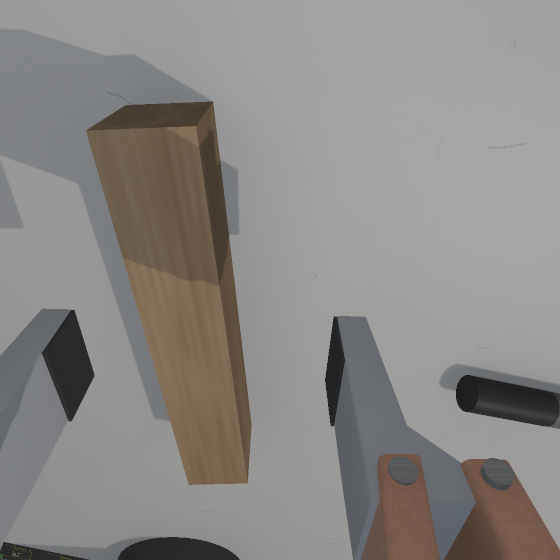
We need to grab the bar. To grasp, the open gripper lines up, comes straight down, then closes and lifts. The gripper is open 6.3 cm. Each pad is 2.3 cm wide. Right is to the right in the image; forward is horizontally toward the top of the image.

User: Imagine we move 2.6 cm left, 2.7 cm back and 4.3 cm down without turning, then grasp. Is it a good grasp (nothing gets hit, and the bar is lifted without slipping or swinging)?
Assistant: Yes

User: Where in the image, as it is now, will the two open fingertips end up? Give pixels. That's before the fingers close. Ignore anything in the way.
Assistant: (80, 318) and (245, 322)

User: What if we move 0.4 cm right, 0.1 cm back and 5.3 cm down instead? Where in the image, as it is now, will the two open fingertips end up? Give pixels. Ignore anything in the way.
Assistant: (153, 248) and (324, 252)

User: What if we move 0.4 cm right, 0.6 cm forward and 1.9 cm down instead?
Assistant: (120, 284) and (339, 289)

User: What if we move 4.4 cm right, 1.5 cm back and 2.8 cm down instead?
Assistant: (260, 319) and (446, 324)

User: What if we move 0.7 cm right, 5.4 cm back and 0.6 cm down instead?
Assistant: (155, 450) and (338, 453)
